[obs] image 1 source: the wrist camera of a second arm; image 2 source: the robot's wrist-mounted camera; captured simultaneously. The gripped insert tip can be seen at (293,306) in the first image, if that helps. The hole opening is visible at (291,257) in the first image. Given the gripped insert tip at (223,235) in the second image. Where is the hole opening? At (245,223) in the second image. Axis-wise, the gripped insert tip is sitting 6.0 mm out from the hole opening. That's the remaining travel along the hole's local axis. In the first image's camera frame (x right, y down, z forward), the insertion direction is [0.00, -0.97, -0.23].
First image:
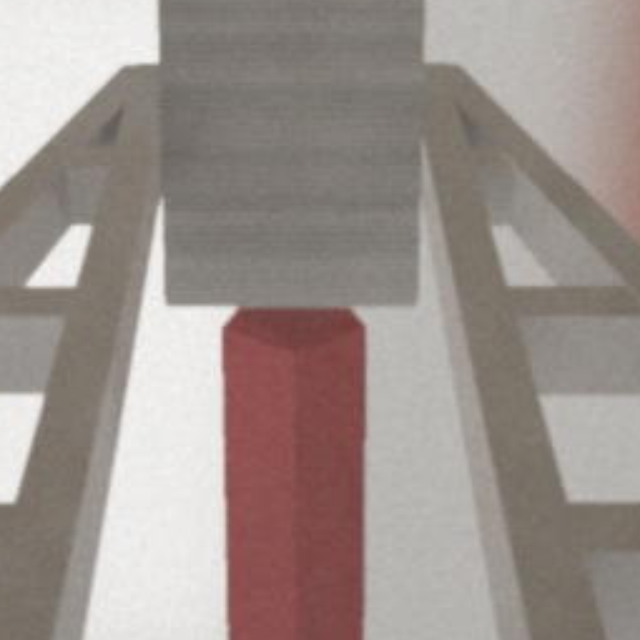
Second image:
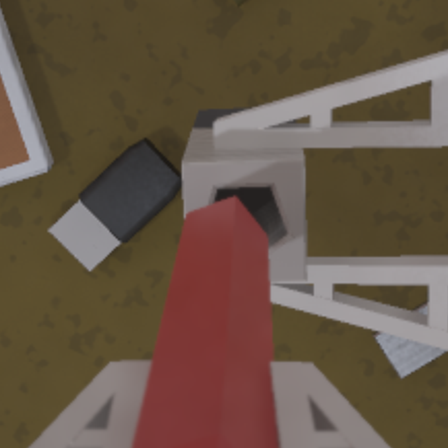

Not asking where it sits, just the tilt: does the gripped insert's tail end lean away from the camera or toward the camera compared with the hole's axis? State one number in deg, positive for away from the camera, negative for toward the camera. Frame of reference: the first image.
-0.1
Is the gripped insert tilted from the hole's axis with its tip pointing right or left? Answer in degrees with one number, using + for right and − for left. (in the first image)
-0.4
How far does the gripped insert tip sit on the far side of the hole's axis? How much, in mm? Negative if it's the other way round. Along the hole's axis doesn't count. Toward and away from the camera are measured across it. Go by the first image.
3.2
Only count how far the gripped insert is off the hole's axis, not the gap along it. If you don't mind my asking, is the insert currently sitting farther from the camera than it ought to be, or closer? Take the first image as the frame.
farther
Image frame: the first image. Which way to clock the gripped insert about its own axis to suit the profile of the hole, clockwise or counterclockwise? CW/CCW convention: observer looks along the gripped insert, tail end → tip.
clockwise
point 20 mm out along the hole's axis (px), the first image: (291,471)
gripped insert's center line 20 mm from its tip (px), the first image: (294,510)
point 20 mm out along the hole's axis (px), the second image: (243,259)
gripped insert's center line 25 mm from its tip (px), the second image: (218,287)
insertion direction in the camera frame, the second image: [0.04, -0.30, 0.95]
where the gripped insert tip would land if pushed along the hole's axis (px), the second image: (224,225)
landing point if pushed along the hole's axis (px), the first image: (293,241)
